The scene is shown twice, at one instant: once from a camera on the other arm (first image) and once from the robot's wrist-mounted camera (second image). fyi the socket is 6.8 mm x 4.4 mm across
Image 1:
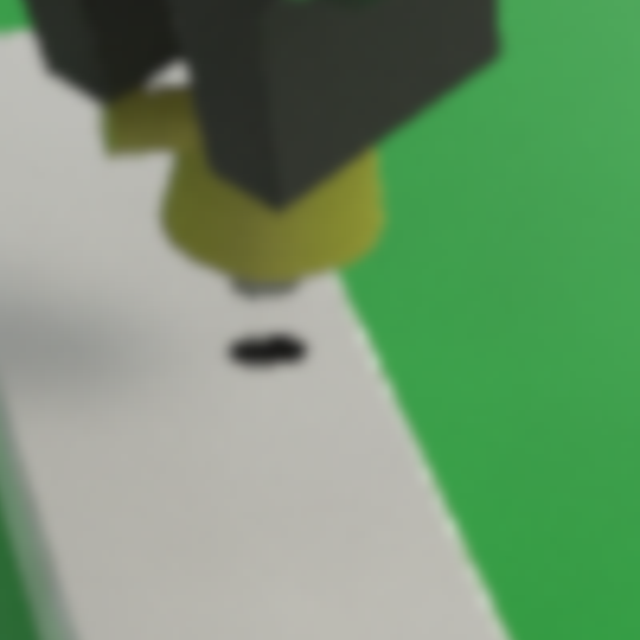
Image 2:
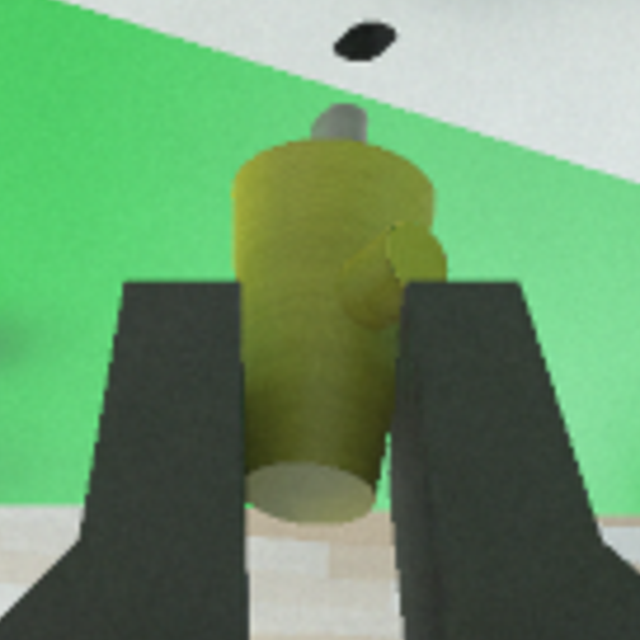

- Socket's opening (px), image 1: [267, 350]
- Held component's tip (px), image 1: [265, 283]
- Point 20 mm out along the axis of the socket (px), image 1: [280, 142]
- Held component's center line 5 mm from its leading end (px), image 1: [269, 234]
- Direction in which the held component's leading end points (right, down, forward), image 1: [-0.04, 0.71, 0.70]
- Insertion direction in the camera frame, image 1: [-0.04, 0.78, 0.63]
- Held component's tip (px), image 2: [339, 121]
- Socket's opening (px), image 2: [364, 41]
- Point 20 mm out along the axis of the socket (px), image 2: [368, 268]
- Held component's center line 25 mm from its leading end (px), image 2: [313, 433]
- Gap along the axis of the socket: 9.2 mm
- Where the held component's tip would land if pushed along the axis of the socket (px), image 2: [339, 22]
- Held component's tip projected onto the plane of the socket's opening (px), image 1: [259, 377]
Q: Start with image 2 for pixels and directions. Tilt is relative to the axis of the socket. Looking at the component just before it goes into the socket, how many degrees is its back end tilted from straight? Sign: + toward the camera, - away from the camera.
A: +4°
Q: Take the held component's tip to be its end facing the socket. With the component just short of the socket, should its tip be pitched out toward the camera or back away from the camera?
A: Out toward the camera
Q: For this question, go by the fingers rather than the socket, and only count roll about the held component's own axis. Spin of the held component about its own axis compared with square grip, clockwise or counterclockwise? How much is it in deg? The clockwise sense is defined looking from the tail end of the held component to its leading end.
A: Clockwise, 27°
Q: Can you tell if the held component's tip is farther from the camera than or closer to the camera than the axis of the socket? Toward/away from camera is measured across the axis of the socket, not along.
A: Closer
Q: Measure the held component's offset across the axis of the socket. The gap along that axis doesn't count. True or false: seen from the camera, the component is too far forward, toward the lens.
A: True
